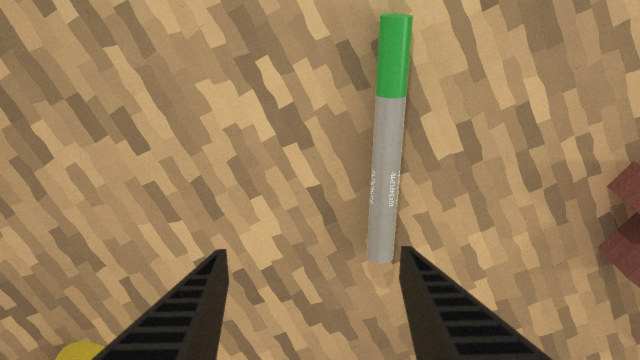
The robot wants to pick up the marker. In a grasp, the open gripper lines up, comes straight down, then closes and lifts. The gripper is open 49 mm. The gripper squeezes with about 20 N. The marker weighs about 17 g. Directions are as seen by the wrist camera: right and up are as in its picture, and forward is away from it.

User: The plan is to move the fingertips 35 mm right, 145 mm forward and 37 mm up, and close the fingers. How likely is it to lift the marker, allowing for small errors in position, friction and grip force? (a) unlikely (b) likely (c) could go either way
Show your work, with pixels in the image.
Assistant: Open fingertips: (336, 157) and (423, 156)
Their height above the table: 6 mm
Way in: clear.
The fingers overlap it by 10 mm from their tips.
Width at the pads: 15 mm
Once gripped, the pads press on it head-on.
Weight: about 17 g
Center of mass: (387, 147), 7 mm horizontally from the middle of where it's gripped
The pads can hold that.
Answer: b

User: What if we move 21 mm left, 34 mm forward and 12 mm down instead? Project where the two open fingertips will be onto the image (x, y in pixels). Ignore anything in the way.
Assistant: (184, 285) and (325, 282)

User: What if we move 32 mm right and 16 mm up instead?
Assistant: (341, 208) and (513, 206)

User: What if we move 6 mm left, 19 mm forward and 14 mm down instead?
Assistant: (217, 300) and (371, 297)
